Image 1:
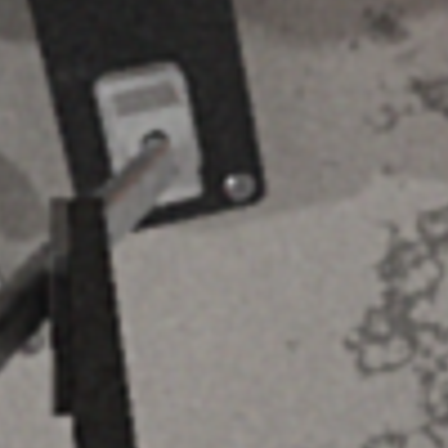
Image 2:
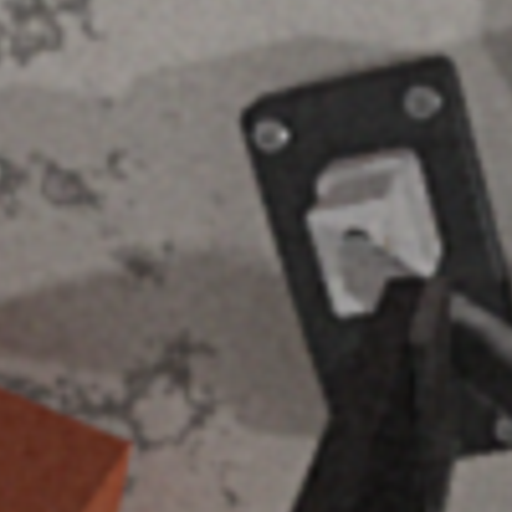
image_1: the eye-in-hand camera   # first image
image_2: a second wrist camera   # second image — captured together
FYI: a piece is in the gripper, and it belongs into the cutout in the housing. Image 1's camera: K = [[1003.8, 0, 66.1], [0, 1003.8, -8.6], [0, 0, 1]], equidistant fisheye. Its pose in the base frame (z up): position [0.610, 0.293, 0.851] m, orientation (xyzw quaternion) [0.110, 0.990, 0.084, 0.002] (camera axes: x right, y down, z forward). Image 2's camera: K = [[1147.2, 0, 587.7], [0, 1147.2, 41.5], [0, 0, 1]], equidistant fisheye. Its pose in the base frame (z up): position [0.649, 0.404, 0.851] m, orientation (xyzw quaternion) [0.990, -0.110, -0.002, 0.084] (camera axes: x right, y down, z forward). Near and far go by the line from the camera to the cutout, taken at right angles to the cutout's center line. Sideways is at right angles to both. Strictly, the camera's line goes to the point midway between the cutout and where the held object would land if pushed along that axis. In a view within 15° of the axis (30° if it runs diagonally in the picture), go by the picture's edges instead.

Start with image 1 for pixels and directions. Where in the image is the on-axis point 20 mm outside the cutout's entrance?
(171, 200)
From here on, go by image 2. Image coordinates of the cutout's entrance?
(359, 258)
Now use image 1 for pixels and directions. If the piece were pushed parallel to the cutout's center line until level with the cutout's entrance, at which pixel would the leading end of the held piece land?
(158, 157)
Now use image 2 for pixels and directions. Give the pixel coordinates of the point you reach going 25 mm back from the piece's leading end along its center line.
(414, 307)
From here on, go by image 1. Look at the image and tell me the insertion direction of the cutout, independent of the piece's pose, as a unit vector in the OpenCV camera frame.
[-0.01, -0.17, 0.99]
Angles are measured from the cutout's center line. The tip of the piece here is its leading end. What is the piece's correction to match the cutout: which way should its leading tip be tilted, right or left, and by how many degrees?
Left, 29 degrees
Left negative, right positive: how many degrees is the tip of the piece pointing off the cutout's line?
29°
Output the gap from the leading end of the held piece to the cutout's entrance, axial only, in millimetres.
3.1
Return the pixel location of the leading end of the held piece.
(159, 163)
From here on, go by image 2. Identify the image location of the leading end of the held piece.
(356, 266)
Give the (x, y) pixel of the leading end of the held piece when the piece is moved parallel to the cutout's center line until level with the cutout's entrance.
(360, 258)
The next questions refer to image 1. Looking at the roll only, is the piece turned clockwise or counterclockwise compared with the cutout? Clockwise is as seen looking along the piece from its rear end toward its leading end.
clockwise
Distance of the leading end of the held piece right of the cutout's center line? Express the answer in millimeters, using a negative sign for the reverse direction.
0.0
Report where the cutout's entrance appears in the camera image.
(158, 157)
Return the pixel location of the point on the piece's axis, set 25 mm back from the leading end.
(95, 230)
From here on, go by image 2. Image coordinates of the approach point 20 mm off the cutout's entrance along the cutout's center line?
(334, 309)
